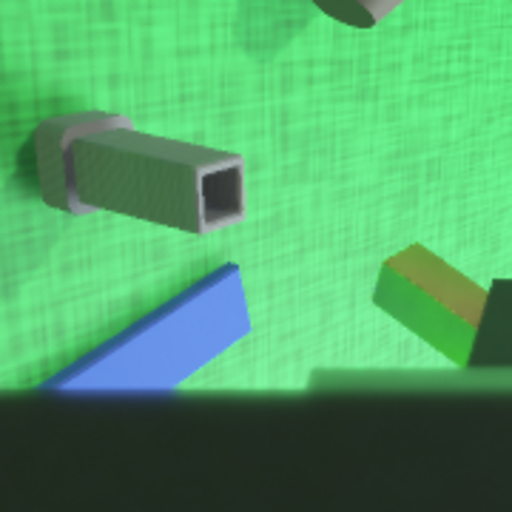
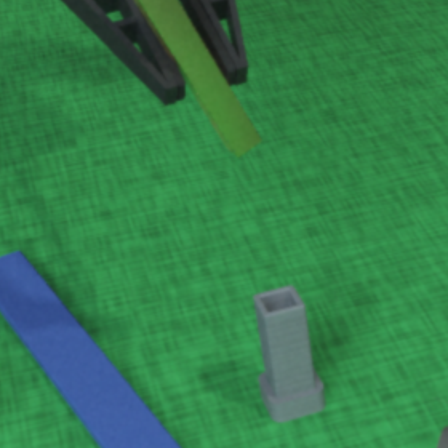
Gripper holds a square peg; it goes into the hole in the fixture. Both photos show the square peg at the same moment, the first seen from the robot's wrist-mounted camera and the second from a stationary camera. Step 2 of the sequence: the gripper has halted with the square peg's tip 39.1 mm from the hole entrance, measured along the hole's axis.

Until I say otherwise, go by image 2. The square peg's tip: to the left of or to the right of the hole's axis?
left
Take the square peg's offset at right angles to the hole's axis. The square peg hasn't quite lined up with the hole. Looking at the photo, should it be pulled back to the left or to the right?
It should be pulled back to the right.
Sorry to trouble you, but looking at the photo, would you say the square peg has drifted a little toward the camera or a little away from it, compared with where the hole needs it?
away
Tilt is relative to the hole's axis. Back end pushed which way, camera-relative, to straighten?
Away from the camera.
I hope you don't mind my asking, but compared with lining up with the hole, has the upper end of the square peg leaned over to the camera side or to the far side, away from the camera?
Camera side
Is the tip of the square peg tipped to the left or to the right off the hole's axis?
right
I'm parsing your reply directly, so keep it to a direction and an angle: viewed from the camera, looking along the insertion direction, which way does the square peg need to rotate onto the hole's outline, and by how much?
clockwise 7.7°
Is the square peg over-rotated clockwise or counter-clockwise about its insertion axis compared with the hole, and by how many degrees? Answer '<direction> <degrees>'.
counter-clockwise 7.7
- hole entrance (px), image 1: (222, 195)
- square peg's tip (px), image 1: (392, 270)
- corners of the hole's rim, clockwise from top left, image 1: (203, 176), (238, 166), (240, 212), (206, 224)
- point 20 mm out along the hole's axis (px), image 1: (325, 220)
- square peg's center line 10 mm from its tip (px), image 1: (450, 312)
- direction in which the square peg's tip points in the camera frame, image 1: [-0.78, -0.56, 0.28]
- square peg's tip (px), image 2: (245, 145)
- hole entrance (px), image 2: (278, 299)
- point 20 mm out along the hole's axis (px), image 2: (269, 232)
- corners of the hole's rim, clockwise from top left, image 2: (260, 296), (288, 288), (297, 303), (268, 311)
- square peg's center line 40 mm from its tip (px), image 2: (160, 7)
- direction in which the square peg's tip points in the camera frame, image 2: [0.37, 0.67, 0.65]
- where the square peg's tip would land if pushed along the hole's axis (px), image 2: (265, 280)
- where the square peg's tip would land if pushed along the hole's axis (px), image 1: (174, 212)
